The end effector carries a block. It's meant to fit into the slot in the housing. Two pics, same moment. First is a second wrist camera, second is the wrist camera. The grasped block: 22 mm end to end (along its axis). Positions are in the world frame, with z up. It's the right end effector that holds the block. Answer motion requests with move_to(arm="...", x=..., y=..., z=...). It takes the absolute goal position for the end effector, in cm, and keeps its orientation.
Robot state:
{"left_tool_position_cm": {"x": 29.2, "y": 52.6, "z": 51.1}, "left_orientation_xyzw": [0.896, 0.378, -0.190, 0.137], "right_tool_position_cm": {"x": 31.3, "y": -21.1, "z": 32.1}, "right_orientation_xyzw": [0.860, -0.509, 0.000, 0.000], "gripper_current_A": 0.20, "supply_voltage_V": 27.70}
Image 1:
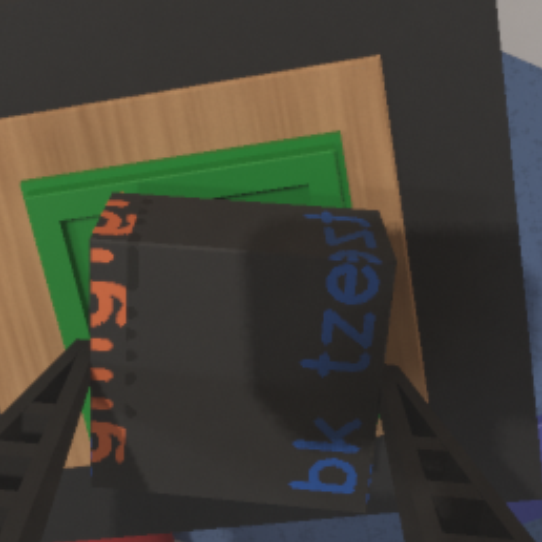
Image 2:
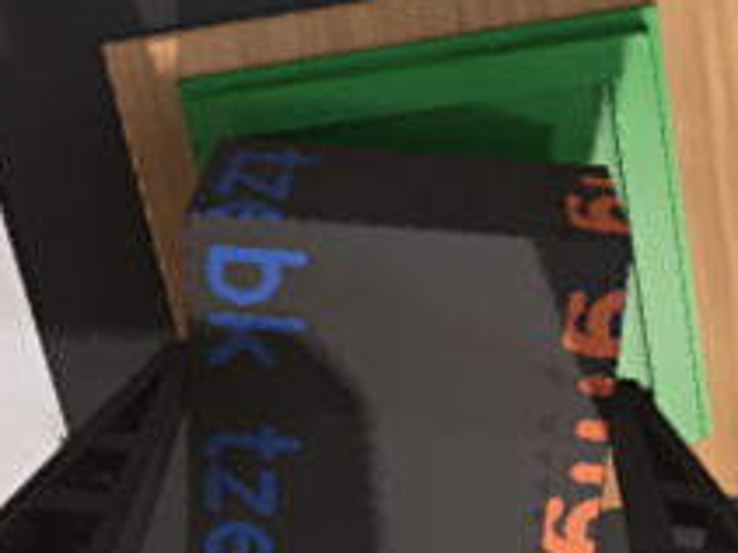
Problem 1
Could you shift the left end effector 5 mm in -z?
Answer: move_to(arm="left", x=29.2, y=52.6, z=50.6)
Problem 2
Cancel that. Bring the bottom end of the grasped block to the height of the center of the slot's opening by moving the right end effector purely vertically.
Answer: move_to(arm="right", x=31.3, y=-21.1, z=31.5)
